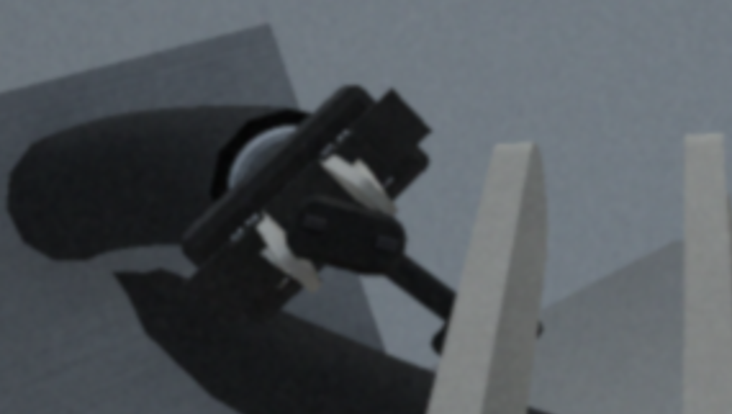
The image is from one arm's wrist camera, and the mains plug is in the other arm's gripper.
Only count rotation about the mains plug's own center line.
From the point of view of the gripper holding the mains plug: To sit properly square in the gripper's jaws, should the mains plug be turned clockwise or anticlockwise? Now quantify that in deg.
Anticlockwise, 29 degrees
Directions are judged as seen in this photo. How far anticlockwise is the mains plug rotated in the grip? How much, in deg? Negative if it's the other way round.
29
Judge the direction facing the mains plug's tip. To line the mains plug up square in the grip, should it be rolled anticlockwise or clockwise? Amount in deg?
Clockwise, 29 degrees
